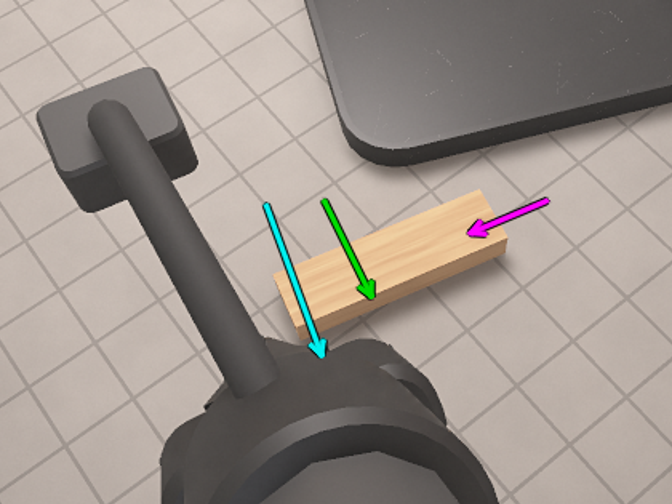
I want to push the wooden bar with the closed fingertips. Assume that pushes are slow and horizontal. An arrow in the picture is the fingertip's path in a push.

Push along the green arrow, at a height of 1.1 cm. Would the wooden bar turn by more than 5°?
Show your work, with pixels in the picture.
The push goes from (324, 201) to (371, 296).
In the picture, it goes mostly down.
The center of mass is at (391, 263).
The push's line passes left of the center of mass.
Pushing down, left of the center of mass, turns it counterclockwise.
Answer: Yes.
